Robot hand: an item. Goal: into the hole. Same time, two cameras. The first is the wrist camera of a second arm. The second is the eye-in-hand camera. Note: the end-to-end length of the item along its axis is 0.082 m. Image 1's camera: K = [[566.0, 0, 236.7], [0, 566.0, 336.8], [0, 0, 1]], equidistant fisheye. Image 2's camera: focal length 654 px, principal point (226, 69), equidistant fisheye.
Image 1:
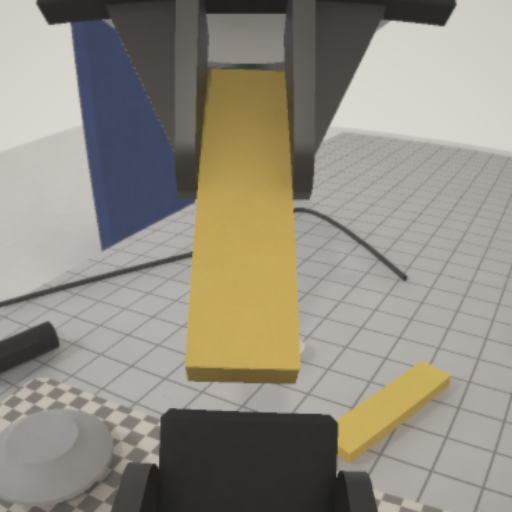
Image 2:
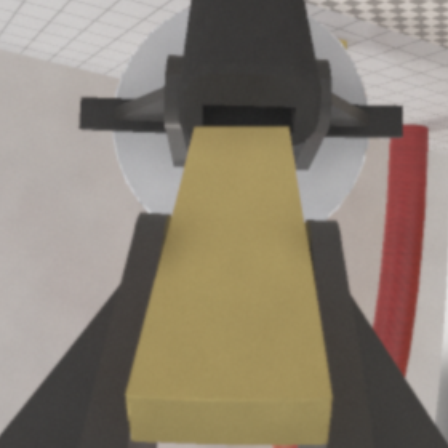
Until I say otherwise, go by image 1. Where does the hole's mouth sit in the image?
(249, 411)
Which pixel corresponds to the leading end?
(242, 376)
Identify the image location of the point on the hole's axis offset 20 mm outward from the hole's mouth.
(253, 298)
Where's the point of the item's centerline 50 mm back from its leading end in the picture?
(245, 164)
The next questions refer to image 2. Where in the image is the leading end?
(241, 141)
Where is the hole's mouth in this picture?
(248, 119)
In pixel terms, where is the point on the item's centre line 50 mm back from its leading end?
(236, 263)
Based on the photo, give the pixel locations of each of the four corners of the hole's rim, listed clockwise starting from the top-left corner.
(202, 104), (296, 107), (293, 133), (202, 130)
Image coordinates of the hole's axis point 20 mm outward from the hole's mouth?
(249, 182)
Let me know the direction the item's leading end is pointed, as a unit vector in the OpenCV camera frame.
[0.04, -0.23, 0.97]
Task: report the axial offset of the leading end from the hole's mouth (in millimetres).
6 mm
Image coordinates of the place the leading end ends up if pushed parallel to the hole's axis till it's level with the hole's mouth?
(241, 123)
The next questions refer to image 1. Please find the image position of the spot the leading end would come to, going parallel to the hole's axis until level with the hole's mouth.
(240, 411)
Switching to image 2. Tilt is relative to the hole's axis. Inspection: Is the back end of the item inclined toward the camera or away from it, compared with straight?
The back end is inclined 20° toward the camera.
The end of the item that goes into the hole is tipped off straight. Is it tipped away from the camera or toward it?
away
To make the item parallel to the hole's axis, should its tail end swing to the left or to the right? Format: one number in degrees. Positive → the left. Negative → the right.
-1
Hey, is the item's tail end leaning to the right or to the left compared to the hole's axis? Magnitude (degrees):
left, 1°
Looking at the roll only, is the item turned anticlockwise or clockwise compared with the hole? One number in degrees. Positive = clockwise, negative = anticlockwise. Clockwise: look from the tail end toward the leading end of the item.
-2
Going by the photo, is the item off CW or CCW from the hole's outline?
It's off 2° CCW.
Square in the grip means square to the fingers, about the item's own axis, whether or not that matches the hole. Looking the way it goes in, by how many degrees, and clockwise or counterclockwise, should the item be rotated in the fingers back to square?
It should be rotated 2° clockwise back to square.
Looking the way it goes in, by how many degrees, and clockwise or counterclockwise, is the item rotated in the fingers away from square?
It's rotated 2° counterclockwise away from square.
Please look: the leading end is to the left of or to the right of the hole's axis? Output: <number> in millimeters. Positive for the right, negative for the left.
-2
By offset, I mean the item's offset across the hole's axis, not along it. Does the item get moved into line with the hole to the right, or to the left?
right
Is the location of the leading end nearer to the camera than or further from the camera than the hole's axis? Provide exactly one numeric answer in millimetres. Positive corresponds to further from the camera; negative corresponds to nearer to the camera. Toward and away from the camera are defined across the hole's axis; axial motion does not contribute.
1
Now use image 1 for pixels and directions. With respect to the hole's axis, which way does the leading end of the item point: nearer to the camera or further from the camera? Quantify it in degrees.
nearer, 20°
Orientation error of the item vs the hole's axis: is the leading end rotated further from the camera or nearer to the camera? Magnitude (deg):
nearer, 20°
